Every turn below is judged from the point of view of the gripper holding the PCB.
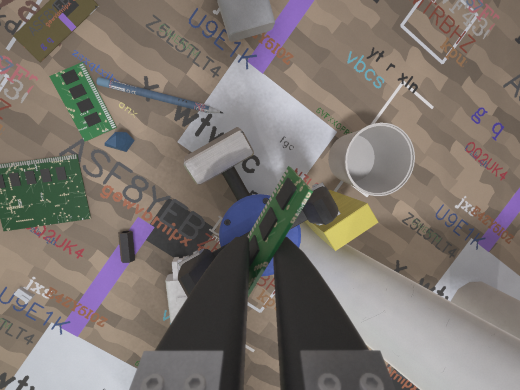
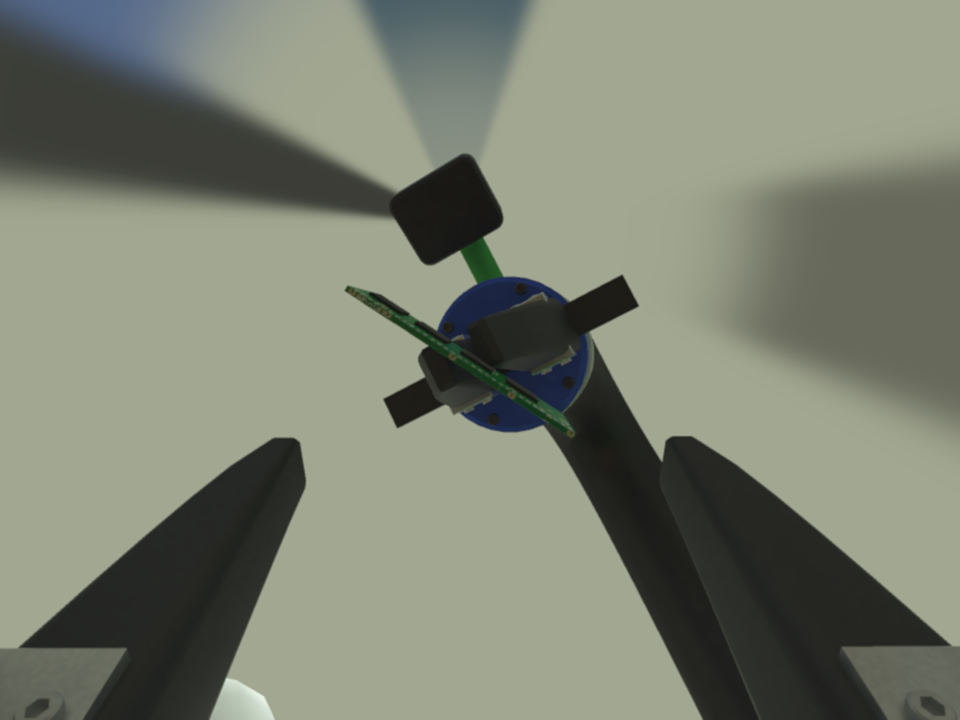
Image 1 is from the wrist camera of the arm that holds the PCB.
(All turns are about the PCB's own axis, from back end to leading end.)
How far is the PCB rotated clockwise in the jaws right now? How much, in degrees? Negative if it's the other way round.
29

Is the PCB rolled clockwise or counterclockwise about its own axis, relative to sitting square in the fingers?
Clockwise

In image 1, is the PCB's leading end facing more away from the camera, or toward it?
Away
